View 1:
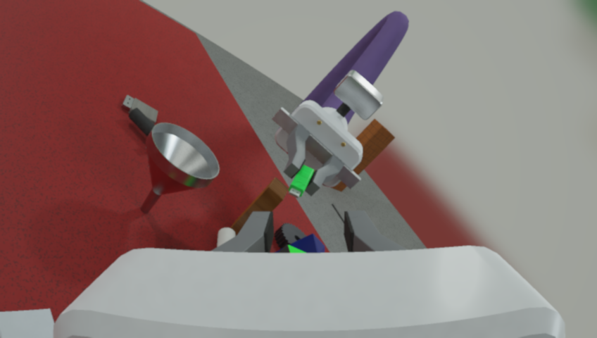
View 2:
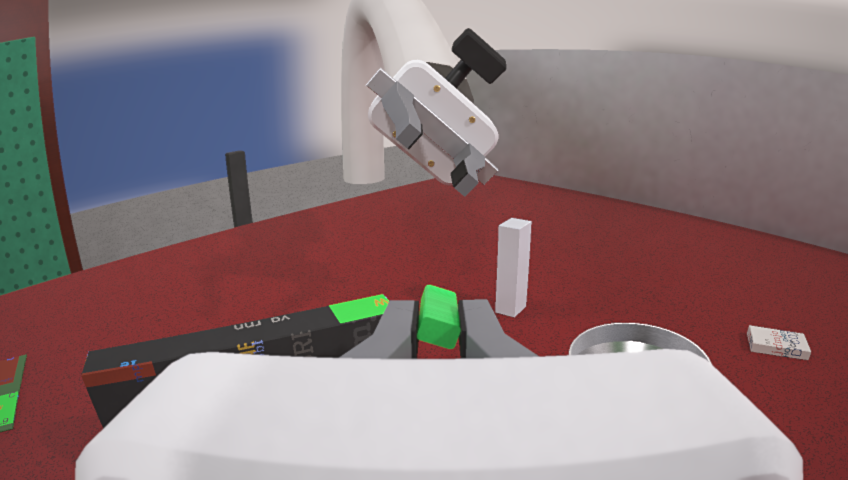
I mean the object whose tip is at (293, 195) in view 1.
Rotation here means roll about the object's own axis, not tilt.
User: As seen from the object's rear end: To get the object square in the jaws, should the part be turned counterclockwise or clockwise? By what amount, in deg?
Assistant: counterclockwise, 18°
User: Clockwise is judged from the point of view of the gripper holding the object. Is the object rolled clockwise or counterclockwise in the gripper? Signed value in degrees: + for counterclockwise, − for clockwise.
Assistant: -18
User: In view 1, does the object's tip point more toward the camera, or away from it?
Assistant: toward
